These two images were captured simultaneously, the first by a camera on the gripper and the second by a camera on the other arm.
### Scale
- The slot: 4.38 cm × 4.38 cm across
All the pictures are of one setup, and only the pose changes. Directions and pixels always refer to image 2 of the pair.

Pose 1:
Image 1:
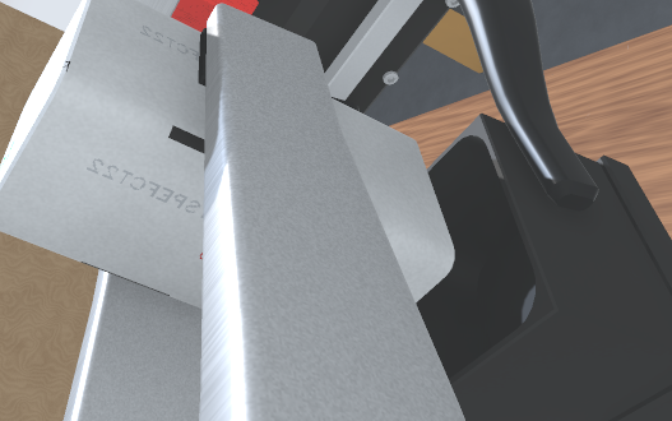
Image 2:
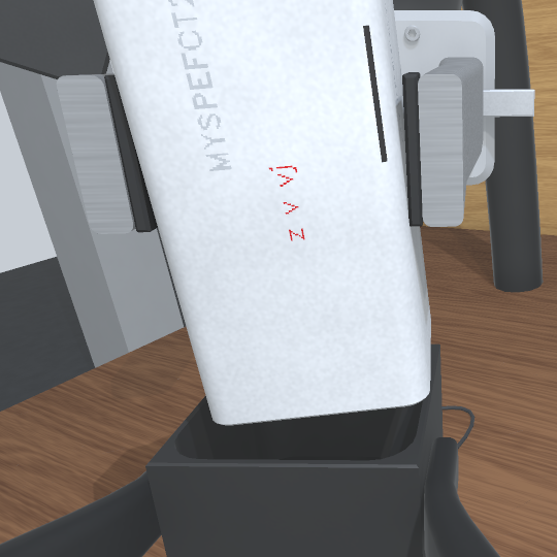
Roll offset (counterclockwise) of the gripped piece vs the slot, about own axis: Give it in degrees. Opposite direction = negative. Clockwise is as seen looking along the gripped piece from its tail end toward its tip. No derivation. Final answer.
5
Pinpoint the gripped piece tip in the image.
[336, 363]

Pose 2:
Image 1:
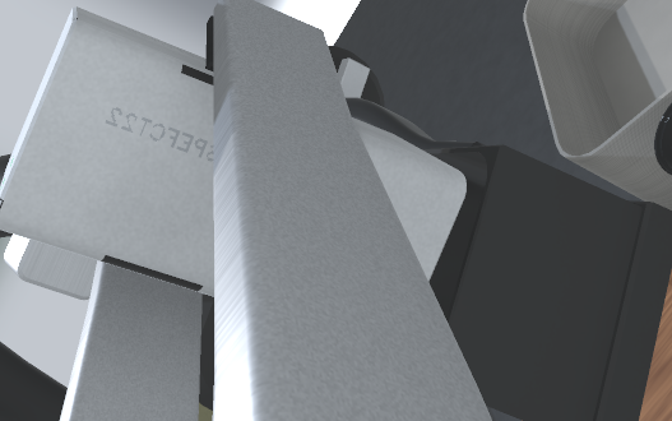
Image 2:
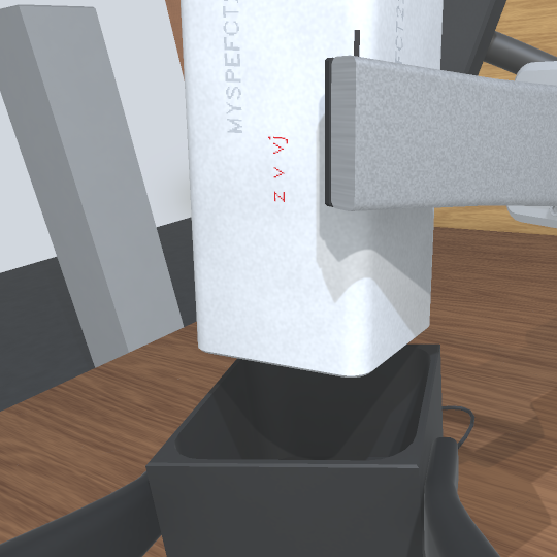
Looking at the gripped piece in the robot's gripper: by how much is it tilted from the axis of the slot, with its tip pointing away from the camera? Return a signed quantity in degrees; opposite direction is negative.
-6
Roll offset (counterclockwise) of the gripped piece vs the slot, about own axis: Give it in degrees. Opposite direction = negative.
-15
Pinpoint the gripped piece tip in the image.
[323, 336]

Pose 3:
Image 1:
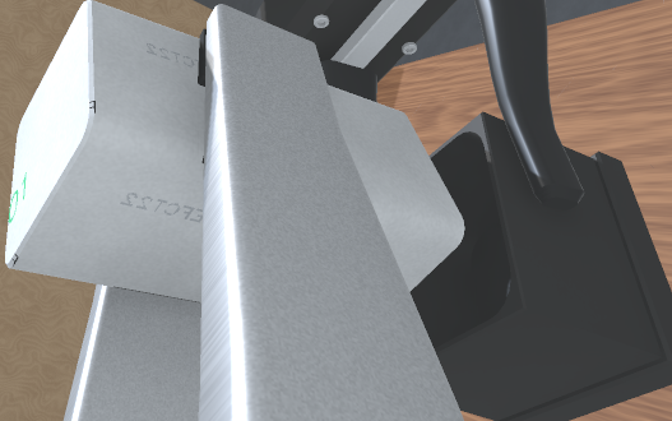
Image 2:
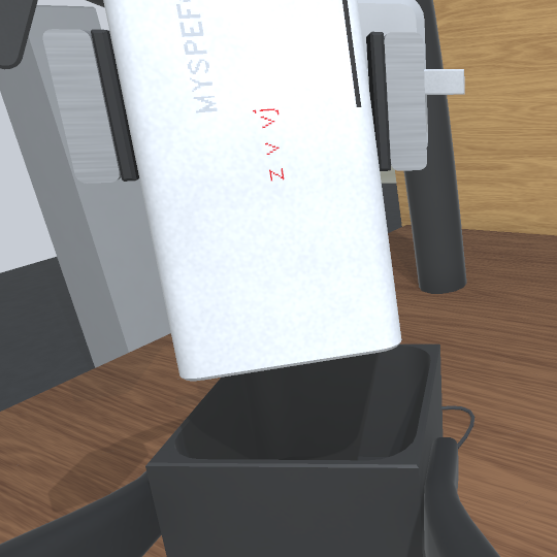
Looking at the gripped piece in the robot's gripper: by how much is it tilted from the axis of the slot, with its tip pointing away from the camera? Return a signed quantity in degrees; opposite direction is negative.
-11
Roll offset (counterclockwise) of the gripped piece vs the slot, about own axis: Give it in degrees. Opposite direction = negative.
13
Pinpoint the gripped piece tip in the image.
[302, 338]
